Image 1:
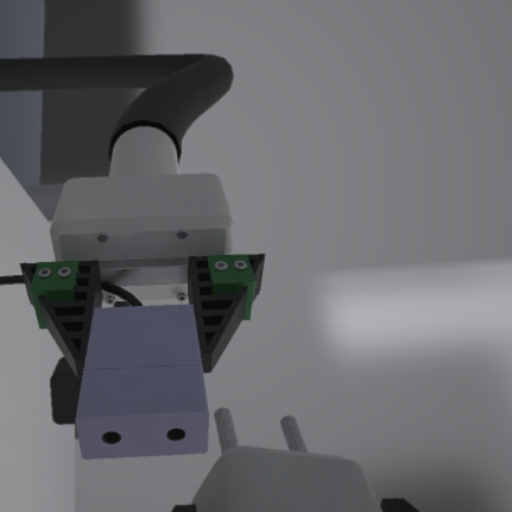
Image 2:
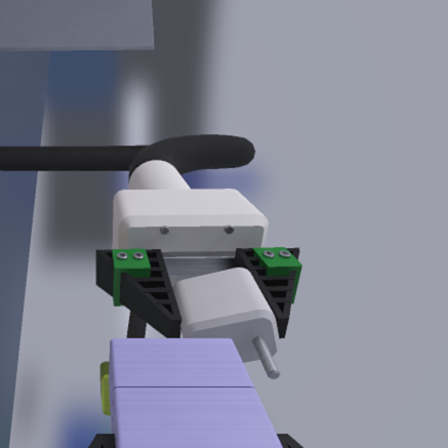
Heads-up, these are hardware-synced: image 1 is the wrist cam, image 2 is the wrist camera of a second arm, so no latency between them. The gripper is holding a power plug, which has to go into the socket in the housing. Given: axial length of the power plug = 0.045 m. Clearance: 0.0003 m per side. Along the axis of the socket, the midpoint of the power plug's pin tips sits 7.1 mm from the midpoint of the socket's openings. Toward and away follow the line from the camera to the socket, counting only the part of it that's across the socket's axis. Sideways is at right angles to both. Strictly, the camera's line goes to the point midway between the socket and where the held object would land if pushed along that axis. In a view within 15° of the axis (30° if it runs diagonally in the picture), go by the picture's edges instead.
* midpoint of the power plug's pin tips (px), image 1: [255, 415]
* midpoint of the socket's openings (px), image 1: [143, 436]
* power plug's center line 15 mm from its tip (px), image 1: [273, 477]
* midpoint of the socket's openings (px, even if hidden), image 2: [169, 361]
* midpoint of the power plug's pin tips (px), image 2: [246, 380]
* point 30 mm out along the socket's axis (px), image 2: [153, 298]
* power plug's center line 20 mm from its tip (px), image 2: [229, 335]
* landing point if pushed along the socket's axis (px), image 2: [255, 399]
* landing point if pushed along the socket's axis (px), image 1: [249, 392]
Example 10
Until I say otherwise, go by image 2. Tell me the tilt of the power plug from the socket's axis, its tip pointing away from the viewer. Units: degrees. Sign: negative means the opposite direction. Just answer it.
1.4
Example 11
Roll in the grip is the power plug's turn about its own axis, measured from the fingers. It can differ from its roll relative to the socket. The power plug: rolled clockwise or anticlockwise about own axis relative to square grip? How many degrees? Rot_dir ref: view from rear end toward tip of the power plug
clockwise, 18.5°
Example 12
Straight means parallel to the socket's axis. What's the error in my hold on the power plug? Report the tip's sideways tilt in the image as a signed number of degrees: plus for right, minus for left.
-3.4°
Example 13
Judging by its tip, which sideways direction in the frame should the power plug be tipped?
Right
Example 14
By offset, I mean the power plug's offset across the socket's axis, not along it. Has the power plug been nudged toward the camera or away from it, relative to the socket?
Away from it
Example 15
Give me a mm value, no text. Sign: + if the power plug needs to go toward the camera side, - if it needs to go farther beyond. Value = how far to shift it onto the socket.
26
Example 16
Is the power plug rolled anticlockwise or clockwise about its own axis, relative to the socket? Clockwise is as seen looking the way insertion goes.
clockwise
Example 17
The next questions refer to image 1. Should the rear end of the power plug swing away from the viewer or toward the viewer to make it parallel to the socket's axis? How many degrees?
toward, 2.7°
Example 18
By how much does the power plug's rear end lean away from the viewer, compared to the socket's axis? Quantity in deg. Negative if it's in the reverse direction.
2.7
